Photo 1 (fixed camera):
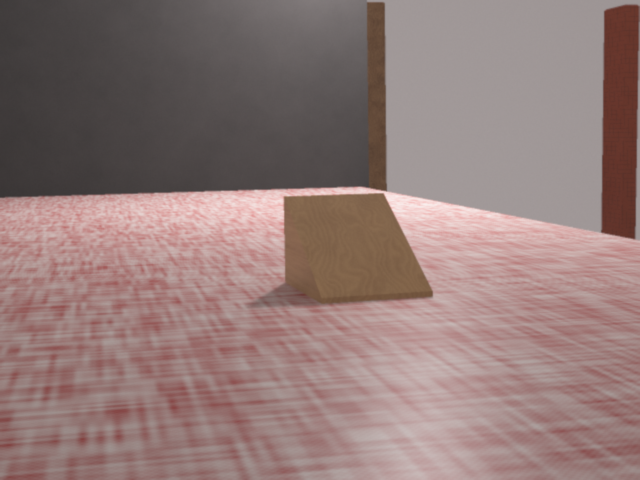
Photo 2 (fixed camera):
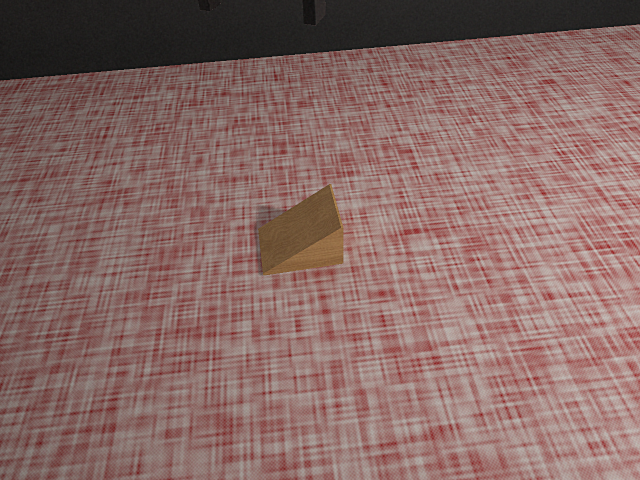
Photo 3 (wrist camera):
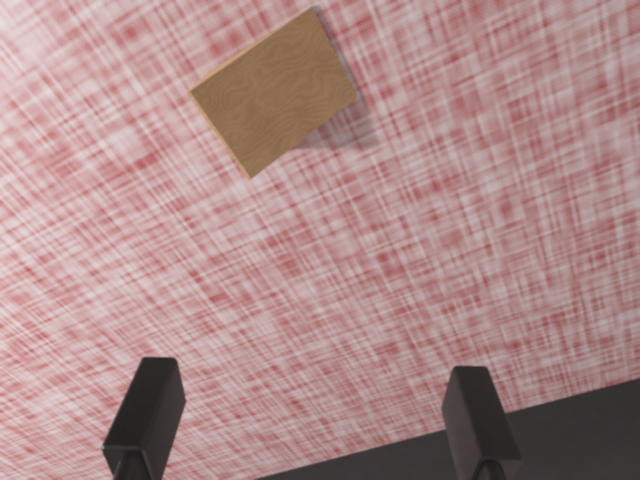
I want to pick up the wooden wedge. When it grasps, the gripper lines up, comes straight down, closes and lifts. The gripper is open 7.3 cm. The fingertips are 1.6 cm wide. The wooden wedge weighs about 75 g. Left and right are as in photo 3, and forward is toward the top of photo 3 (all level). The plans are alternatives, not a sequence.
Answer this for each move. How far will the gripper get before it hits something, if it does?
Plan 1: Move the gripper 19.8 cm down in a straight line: About 16.5 cm
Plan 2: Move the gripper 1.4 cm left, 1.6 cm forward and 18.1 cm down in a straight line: About 16.6 cm
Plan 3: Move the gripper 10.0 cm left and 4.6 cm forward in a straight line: All the way
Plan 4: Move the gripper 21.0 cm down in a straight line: About 16.5 cm
